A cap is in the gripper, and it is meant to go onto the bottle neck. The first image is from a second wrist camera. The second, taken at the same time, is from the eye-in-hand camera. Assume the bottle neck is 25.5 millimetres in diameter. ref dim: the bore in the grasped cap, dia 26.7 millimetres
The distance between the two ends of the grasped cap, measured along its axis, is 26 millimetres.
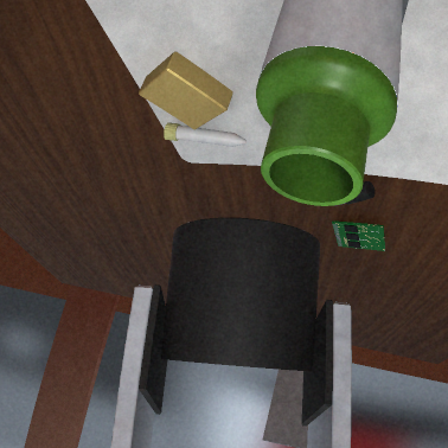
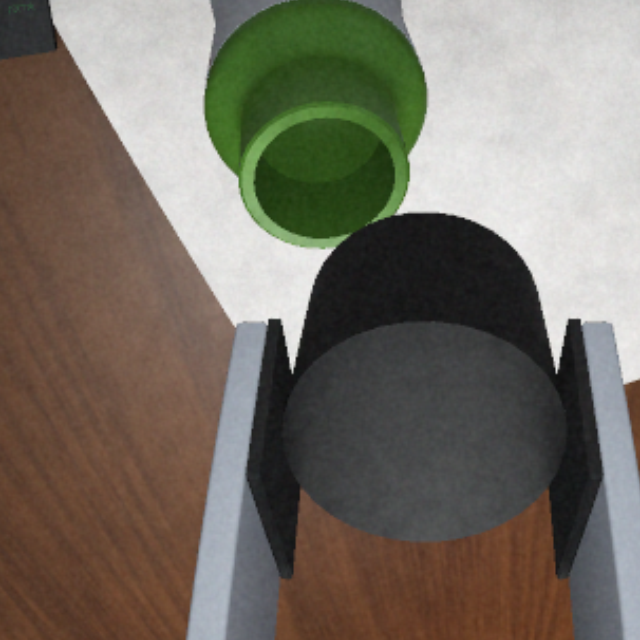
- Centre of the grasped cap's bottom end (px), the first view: [246, 240]
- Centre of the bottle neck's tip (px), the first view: [311, 179]
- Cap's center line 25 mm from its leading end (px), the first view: [237, 360]
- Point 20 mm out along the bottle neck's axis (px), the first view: [296, 251]
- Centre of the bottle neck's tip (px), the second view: [324, 180]
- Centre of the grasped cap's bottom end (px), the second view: [424, 316]
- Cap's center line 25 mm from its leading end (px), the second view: [424, 437]
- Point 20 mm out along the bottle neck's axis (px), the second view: [334, 260]
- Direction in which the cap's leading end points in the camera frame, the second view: [0.00, -0.60, 0.80]
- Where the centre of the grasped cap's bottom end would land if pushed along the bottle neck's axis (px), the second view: [400, 218]
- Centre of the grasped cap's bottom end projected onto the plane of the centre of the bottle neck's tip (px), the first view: [270, 150]
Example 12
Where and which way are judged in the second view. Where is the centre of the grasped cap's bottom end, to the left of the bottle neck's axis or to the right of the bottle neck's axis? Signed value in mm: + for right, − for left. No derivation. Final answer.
10
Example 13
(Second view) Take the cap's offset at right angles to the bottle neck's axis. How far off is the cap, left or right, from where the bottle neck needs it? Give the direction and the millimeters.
10 mm right
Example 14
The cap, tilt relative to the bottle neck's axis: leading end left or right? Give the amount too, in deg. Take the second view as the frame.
Right, 8°
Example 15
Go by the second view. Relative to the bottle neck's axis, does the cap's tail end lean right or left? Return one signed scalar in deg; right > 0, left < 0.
-8
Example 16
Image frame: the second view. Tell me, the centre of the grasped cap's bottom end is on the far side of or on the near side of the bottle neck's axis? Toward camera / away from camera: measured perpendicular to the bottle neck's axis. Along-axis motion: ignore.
Far side
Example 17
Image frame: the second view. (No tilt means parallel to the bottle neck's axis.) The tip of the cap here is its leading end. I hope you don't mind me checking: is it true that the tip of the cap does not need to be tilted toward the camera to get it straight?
No
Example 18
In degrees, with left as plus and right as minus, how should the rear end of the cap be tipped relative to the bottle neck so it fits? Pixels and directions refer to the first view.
+9°
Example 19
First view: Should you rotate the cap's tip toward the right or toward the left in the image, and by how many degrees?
Toward the right, 9°
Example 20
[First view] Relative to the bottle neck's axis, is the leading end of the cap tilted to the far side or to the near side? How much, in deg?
Near side, 10°
